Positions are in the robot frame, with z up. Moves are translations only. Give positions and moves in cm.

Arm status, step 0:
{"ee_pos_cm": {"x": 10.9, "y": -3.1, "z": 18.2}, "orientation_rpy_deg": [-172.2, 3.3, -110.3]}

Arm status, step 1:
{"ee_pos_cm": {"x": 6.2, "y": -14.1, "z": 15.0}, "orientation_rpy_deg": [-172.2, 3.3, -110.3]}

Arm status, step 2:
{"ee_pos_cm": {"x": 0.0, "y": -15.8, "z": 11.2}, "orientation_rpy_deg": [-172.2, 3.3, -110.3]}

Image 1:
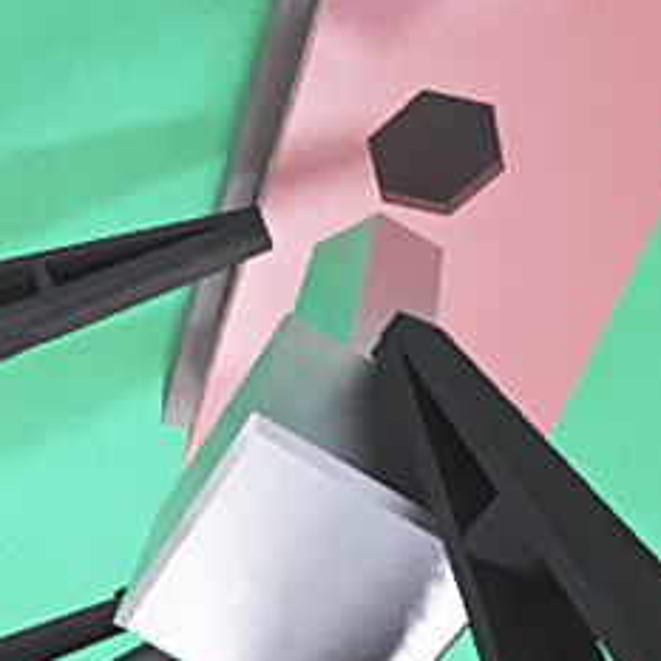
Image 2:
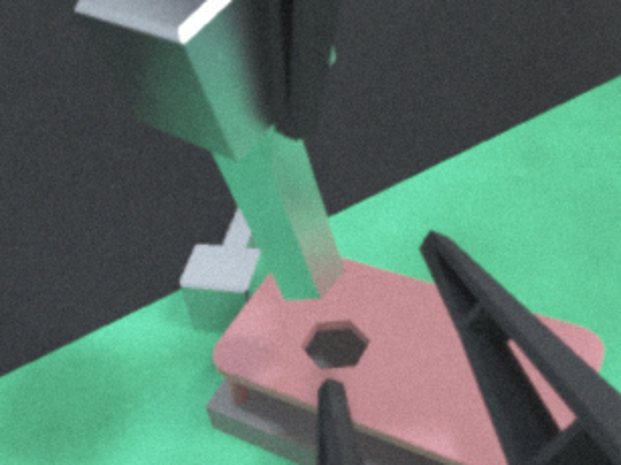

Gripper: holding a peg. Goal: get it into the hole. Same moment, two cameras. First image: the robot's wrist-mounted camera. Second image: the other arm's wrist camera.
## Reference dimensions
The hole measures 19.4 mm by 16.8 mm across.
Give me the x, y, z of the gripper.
{"x": 0.0, "y": -15.8, "z": 11.2}
